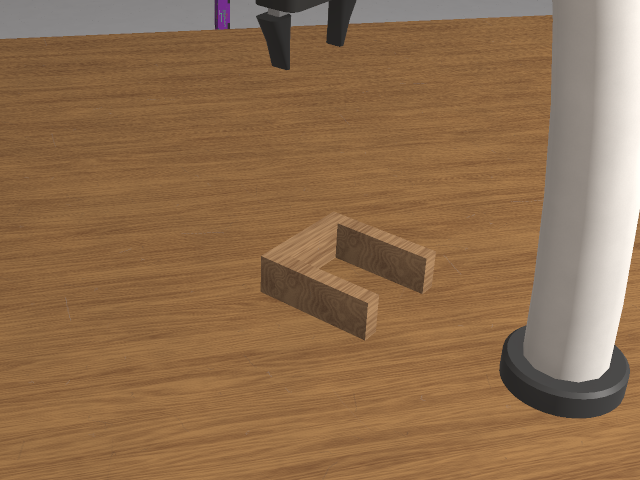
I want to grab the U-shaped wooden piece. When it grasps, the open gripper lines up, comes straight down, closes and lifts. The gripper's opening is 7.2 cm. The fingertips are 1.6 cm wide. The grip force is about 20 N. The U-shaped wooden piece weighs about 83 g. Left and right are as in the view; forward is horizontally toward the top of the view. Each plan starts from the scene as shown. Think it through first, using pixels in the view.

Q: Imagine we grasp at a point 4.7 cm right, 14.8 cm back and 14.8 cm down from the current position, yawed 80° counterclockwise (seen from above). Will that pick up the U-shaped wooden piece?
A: Open fingertips: (328, 291) and (397, 332)
Their height above the table: 1.8 cm
Way in: a finger hits the U-shaped wooden piece at (321, 275).
Answer: No.

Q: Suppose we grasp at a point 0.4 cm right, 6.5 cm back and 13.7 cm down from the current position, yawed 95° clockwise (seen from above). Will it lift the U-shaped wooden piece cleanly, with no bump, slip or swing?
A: Open fingertips: (275, 226) and (340, 257)
Their height above the table: 2.9 cm
Way in: clear.
The fingers overlap it by 0.5 cm from their tips.
Width at the pads: 1.4 cm
Once gripped, the pads press on it head-on.
Weight: about 83 g
Center of mass: (337, 267), 3.3 cm horizontally from the middle of where it's gripped
The pads can hold that.
Answer: Yes.

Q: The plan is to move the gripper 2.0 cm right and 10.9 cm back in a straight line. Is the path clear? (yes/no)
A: Path of the gripper's tip: (308, 56) to (334, 108)
Height above the table: 16.6 cm to 16.6 cm
Nothing is in the way.
Answer: yes

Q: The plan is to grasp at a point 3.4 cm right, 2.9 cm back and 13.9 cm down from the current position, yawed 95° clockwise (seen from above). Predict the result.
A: Open fingertips: (310, 210) and (375, 238)
Their height above the table: 2.7 cm
Way in: a finger hits the U-shaped wooden piece at (371, 234).
Answer: A finger hits the U-shaped wooden piece on the way in.

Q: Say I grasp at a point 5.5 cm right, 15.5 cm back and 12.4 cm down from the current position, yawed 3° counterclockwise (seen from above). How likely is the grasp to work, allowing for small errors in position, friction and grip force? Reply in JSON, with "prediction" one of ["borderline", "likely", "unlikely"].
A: Open fingertips: (350, 313) and (397, 269)
Their height above the table: 4.2 cm
Way in: clear.
Between the pads: nothing. They close 0.8 cm short of it.
Answer: {"prediction": "unlikely"}

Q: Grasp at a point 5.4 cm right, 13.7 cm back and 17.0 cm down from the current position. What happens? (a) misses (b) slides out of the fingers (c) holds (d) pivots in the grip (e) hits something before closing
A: Open fingertips: (342, 349) and (391, 306)
Their height above the table: -0.4 cm
Way in: a finger hits the table at (334, 343).
Answer: e
